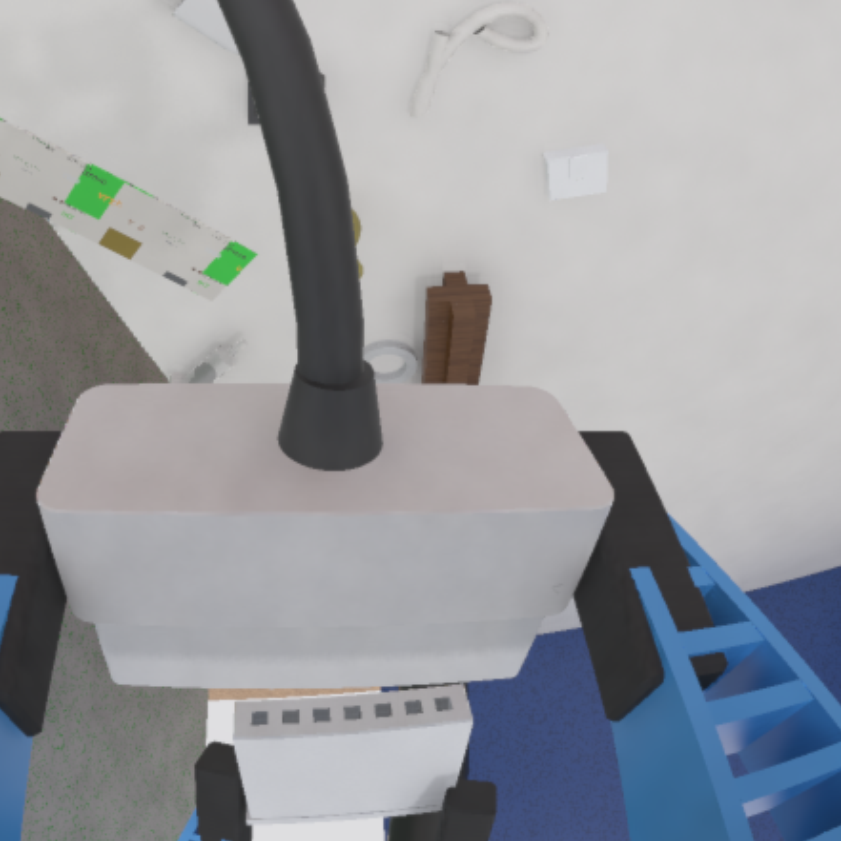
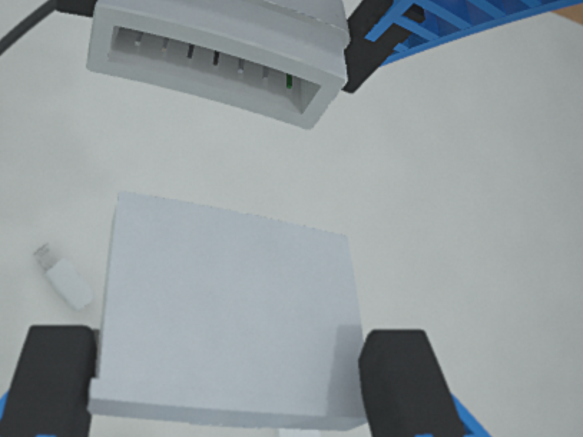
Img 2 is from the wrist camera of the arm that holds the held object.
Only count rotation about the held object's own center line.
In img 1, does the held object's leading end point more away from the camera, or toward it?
Toward

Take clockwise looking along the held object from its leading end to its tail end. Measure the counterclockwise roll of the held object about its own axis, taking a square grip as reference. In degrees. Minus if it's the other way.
16

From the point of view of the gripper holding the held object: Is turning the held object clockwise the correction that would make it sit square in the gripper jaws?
No

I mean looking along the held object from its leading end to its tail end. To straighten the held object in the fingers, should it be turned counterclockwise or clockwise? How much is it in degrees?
Clockwise, 16°

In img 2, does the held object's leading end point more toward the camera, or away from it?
Away

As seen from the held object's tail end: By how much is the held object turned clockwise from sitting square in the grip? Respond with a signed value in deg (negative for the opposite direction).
16
